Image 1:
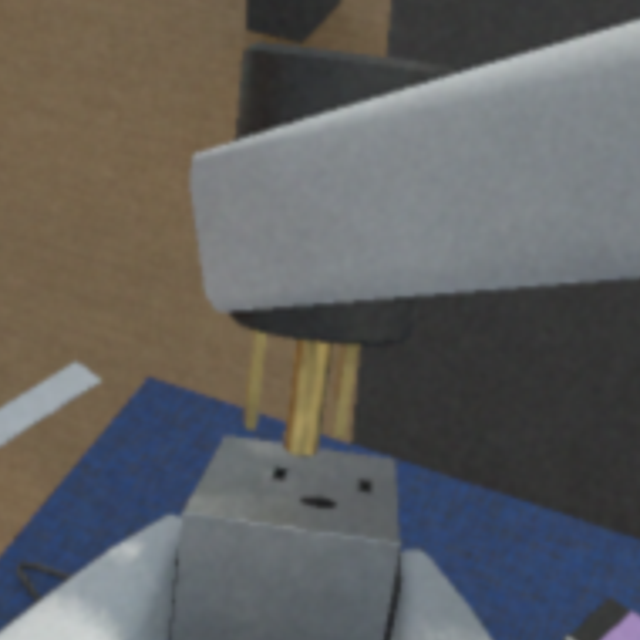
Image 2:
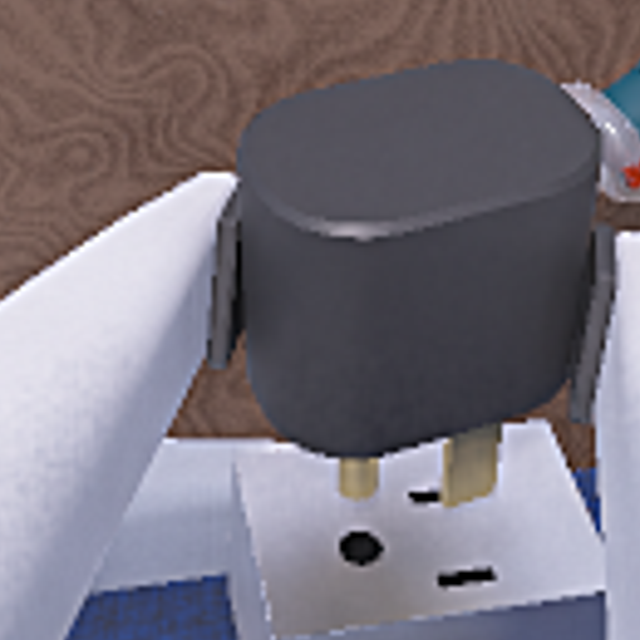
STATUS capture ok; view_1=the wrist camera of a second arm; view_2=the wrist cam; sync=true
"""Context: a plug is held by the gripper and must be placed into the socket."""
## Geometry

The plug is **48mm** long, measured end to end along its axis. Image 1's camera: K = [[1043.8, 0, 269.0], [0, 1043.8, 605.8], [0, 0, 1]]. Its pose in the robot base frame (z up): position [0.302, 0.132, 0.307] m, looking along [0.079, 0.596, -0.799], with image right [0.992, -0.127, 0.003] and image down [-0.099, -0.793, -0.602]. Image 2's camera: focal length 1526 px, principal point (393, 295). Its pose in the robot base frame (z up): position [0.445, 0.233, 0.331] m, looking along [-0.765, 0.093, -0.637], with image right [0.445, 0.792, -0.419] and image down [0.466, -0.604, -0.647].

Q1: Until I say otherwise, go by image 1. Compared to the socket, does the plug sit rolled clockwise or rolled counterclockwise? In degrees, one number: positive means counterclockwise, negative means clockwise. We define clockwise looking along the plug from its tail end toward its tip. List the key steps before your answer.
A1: Across its tip, its midline runs from (246, 434) to (346, 442)
Matched to the socket, that would run from (246, 431) to (346, 445)
So it's rolled about 10° counterclockwise
Answer: 10

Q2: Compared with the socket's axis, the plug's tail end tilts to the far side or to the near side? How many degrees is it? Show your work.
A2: If it were straight, the plug would be seen about 76° from end-on
It's seen about 73° from end-on
Its tail end leans 76 - 73 = 3° to the near side, so its tip points to the far side
Answer: 3 deg to the near side
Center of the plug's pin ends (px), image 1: (296, 438)
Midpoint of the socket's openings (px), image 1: (320, 489)
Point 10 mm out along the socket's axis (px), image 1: (330, 421)
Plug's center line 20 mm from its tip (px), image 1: (315, 292)
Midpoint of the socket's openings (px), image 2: (409, 541)
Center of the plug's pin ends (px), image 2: (403, 473)
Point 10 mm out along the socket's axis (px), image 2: (417, 483)
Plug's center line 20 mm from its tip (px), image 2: (410, 347)
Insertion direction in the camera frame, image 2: [-0.09, 0.76, 0.64]
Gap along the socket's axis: 7.0 mm
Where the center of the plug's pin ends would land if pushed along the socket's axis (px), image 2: (398, 513)
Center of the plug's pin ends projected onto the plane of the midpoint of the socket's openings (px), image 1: (290, 486)
